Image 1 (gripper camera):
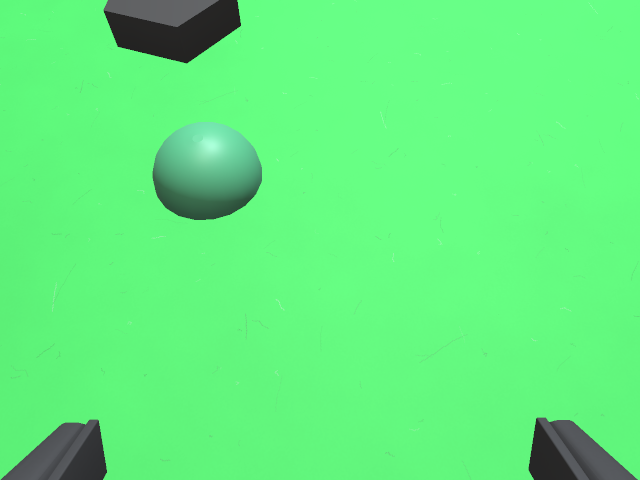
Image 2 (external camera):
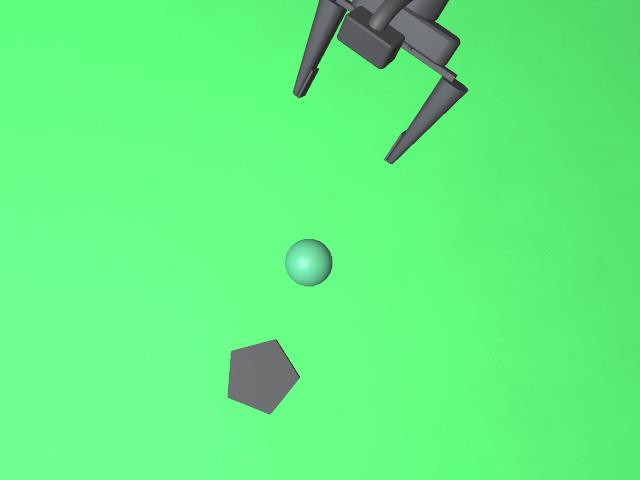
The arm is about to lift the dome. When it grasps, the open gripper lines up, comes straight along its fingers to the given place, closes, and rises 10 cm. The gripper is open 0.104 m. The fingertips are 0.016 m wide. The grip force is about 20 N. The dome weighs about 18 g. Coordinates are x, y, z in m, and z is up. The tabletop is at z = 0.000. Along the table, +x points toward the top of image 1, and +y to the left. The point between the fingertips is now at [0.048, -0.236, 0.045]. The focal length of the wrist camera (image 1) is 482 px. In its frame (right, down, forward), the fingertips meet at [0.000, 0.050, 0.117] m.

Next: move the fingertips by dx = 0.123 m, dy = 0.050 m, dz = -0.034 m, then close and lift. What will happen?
It's held firmly, and lifts cleanly.

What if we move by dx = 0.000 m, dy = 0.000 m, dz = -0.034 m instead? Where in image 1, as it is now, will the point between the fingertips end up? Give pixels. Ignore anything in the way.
[318, 465]

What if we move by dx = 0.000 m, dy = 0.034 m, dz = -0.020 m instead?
[195, 457]

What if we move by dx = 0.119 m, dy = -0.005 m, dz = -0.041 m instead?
[328, 177]

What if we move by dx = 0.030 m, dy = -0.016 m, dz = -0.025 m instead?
[367, 359]

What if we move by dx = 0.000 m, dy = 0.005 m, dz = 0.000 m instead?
[298, 444]

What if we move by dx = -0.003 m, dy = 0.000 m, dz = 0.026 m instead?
[318, 437]
